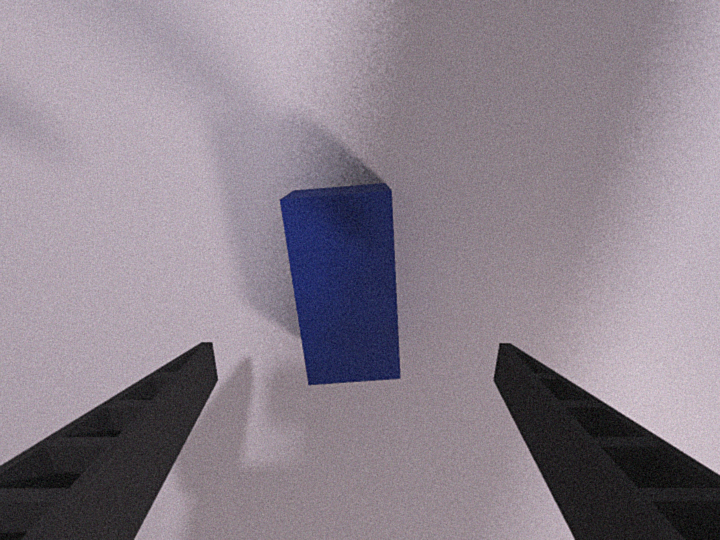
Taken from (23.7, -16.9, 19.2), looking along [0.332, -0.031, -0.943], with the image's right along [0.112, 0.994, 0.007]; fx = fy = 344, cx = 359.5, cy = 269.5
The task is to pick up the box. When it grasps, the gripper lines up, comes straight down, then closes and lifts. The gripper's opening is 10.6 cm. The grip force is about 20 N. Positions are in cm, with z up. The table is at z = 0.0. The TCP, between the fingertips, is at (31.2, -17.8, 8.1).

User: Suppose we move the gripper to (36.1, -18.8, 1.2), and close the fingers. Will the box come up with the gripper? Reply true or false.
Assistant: true
